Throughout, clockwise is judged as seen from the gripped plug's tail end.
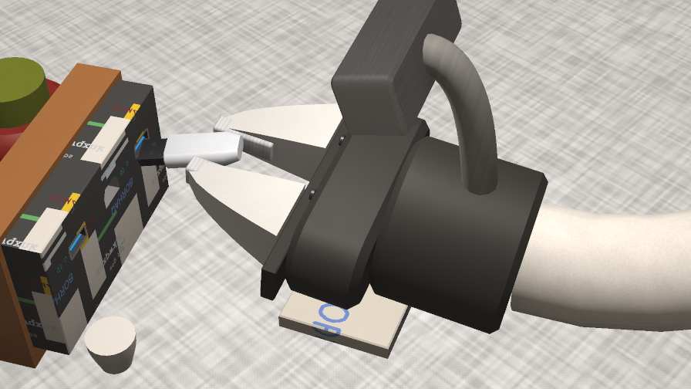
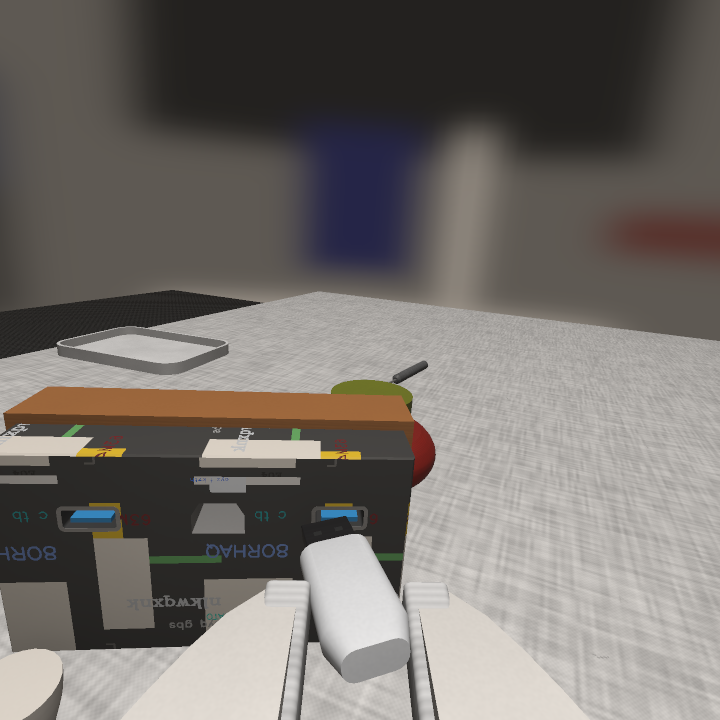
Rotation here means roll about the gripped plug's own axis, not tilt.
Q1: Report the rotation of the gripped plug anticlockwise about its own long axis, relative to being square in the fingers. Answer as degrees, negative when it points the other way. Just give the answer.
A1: 6
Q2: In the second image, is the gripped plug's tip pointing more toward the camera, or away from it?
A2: Away
